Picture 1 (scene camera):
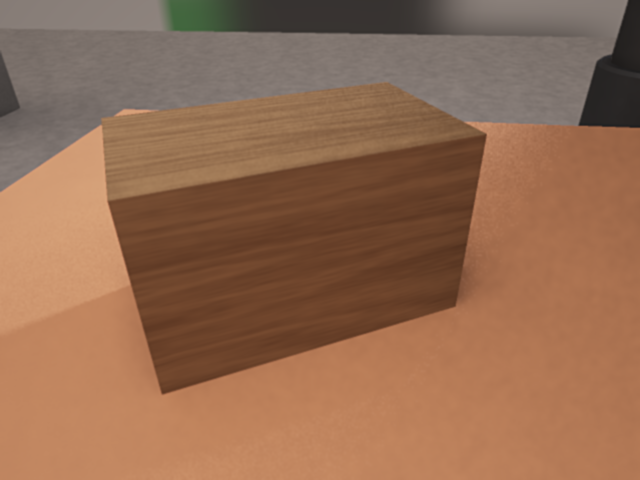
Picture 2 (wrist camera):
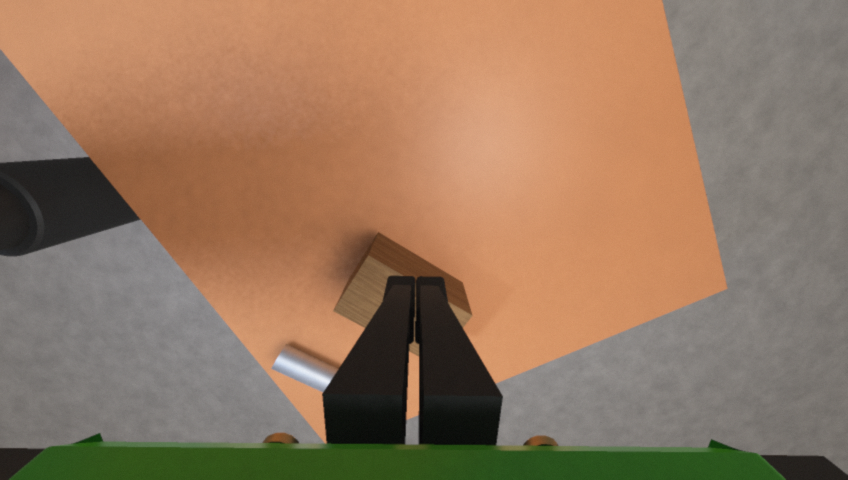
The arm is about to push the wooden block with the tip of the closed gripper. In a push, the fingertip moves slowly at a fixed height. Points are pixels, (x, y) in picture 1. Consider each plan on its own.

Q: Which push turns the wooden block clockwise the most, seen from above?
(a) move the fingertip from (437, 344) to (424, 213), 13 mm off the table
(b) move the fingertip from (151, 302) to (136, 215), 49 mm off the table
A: (b)

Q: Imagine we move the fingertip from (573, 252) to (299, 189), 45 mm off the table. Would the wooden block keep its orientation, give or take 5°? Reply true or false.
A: false

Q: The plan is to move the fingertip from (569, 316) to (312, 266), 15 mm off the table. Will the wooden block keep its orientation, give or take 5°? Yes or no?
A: No
